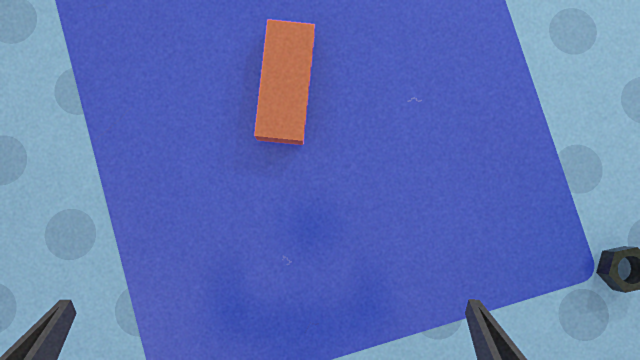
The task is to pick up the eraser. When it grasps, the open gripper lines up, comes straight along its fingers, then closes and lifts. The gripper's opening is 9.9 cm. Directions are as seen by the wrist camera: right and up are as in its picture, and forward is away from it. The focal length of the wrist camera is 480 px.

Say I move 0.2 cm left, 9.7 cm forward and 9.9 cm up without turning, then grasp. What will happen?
The fingers miss it, and close on air.
